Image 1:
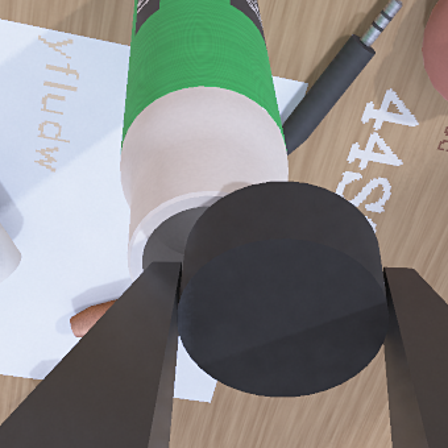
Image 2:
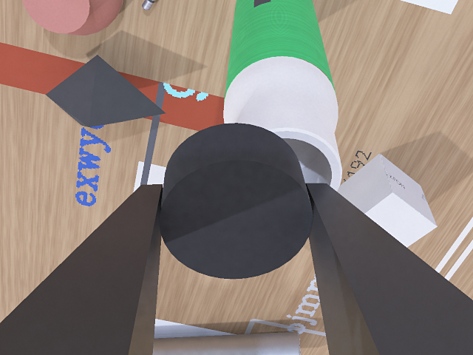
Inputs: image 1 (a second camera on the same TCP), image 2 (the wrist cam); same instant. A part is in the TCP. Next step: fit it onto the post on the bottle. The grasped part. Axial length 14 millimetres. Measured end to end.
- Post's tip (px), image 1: (209, 263)
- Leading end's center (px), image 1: (281, 262)
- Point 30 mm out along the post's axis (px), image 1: (215, 395)
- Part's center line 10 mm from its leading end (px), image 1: (282, 304)
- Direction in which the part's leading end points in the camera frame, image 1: [0.02, -0.66, 0.75]
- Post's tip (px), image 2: (284, 178)
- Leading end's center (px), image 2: (233, 182)
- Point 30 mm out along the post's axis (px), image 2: (290, 279)
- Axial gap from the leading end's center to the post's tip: 1.5 mm
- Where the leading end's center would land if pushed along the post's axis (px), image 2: (233, 178)
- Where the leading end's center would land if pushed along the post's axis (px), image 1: (280, 257)
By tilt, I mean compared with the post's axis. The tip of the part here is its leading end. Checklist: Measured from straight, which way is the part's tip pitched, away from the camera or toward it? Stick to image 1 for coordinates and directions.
The tip is pitched 2° toward the camera.
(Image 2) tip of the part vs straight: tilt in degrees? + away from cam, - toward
+2°
